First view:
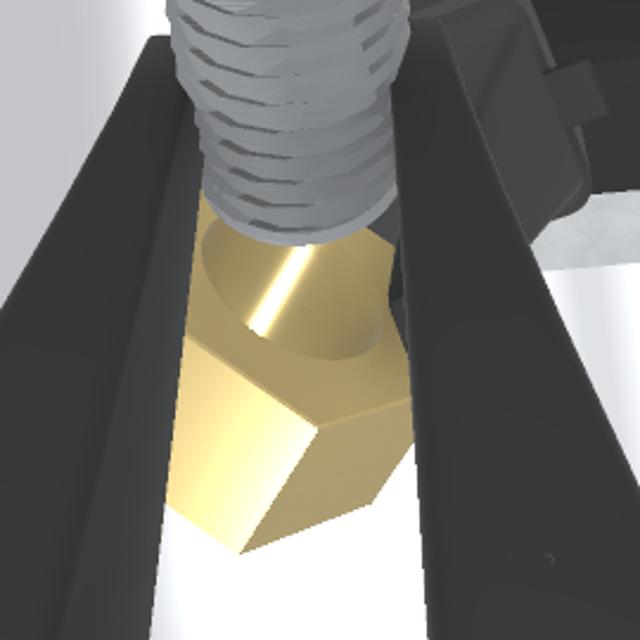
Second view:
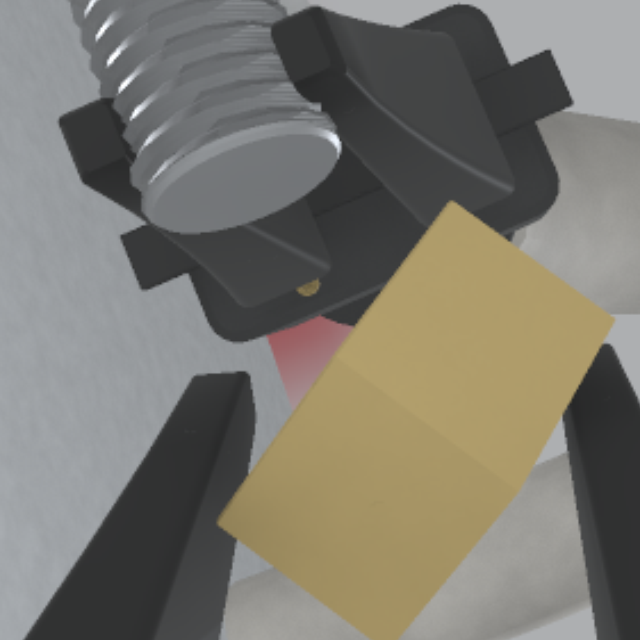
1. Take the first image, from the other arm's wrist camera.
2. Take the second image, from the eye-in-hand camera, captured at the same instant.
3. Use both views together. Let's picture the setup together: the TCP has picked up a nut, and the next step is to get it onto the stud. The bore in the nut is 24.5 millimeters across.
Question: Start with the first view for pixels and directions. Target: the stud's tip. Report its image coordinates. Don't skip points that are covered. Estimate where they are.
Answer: (302, 160)

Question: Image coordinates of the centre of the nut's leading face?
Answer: (294, 280)

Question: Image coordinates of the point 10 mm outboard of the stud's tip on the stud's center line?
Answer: (307, 216)

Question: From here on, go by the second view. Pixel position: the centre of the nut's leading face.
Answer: (338, 357)

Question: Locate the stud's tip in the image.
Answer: (247, 185)

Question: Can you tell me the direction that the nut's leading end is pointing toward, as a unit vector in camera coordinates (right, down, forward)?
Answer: [-0.81, -0.59, 0.05]

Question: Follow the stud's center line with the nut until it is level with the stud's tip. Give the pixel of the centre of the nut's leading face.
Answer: (266, 177)

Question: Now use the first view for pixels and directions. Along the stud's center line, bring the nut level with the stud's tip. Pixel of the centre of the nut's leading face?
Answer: (282, 162)

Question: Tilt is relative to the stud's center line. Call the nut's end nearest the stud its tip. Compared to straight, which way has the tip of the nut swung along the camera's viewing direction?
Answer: Away from the camera

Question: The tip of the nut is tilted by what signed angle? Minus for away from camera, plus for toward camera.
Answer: -15°

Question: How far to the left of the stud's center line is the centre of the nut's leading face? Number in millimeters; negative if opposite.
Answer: 2.3
